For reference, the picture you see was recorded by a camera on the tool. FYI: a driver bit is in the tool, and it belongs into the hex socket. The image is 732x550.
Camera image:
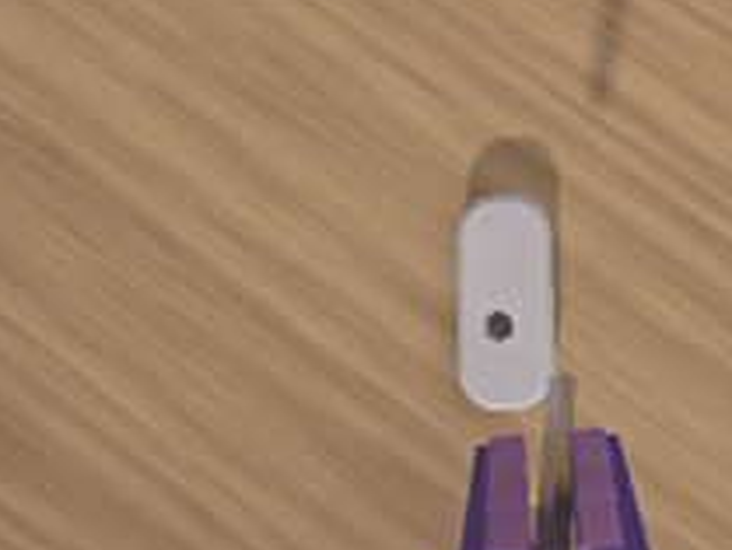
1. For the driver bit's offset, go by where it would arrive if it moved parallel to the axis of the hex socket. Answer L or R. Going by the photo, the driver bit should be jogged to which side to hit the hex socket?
L
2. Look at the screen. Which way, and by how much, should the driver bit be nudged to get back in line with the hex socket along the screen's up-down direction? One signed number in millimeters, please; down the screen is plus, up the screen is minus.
-6.5 mm
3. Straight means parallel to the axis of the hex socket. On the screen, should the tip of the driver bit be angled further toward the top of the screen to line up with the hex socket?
No
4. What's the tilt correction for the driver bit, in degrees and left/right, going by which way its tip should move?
2° left
